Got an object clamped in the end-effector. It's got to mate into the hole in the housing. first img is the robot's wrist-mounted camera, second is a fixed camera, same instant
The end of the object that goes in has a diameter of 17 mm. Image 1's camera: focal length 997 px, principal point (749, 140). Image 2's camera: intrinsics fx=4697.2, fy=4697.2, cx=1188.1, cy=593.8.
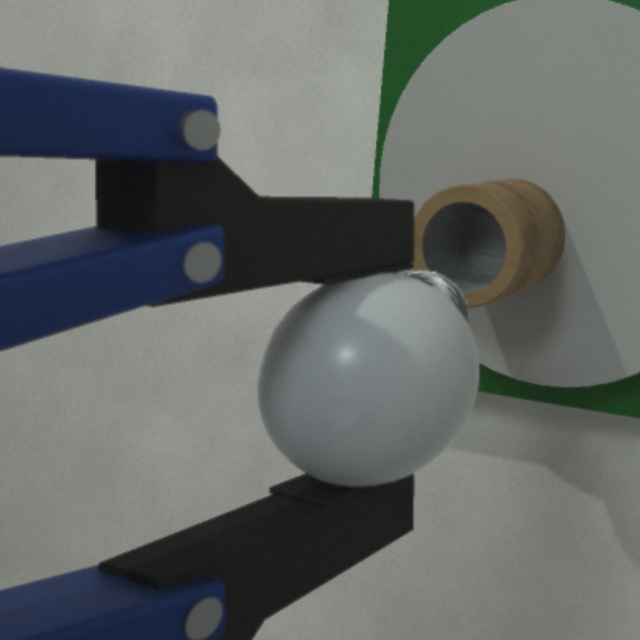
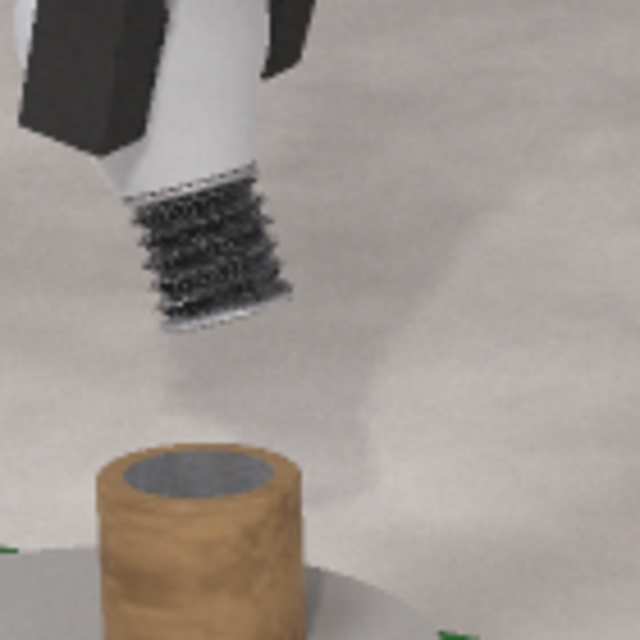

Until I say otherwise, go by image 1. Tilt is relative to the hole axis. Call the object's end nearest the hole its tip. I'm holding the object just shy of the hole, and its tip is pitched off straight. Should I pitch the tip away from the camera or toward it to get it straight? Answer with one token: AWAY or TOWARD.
TOWARD
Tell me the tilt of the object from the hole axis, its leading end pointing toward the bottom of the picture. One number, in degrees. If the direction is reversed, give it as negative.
-8
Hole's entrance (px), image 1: (463, 247)
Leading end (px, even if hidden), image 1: (422, 315)
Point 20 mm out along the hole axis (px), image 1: (409, 261)
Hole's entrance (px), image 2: (198, 473)
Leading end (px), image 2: (229, 315)
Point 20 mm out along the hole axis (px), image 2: (192, 312)
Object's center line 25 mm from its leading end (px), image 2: (168, 113)
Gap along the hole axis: 17 mm
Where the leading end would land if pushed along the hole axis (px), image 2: (233, 448)
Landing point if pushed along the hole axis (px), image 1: (467, 298)
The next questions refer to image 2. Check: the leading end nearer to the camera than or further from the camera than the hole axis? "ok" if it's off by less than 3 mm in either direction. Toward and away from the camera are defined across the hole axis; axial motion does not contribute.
Further
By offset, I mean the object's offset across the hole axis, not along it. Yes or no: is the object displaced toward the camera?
No
